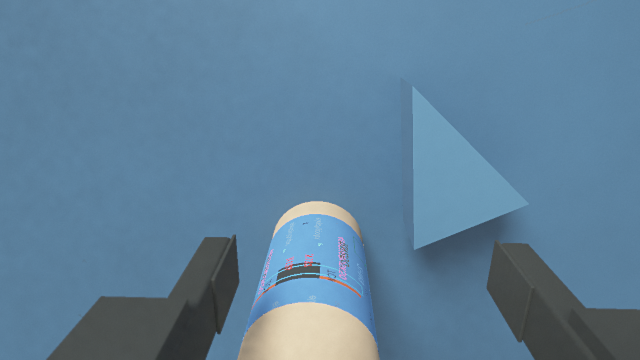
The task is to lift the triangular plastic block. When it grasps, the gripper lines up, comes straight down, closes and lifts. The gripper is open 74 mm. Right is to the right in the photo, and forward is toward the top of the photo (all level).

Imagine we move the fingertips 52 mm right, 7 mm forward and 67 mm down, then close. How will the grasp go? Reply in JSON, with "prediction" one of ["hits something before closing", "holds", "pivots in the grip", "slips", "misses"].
{"prediction": "holds"}

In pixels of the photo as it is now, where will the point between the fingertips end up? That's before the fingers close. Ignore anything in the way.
(471, 167)

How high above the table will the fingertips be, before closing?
18 mm

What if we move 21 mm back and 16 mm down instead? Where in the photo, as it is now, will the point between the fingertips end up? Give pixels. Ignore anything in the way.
(357, 287)

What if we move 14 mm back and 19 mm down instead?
(357, 265)

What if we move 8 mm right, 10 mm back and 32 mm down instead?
(376, 237)
